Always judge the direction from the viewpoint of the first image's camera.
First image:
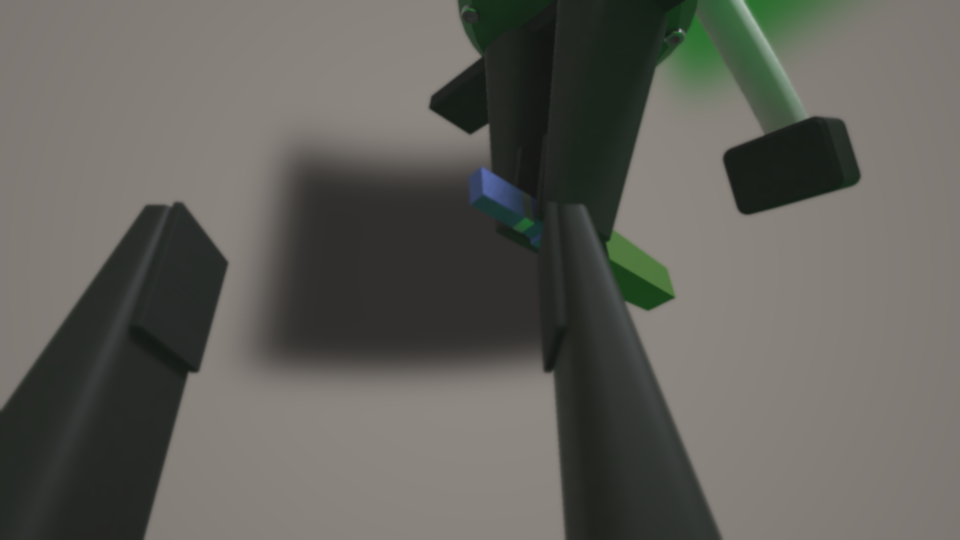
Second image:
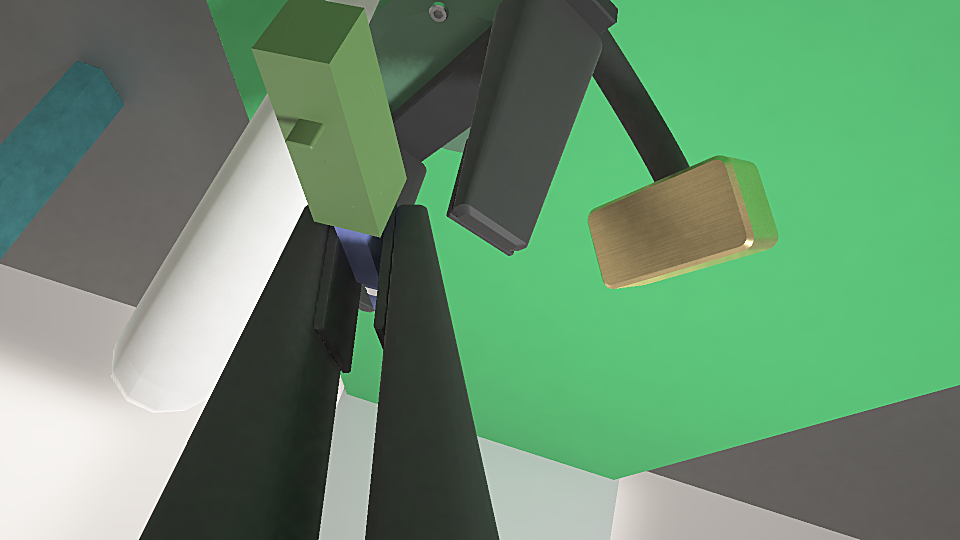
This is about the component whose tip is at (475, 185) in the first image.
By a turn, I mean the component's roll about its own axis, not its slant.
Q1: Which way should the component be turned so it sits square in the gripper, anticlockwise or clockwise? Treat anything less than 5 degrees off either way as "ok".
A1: Clockwise
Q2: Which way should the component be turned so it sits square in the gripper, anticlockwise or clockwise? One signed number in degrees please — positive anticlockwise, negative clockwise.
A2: -16
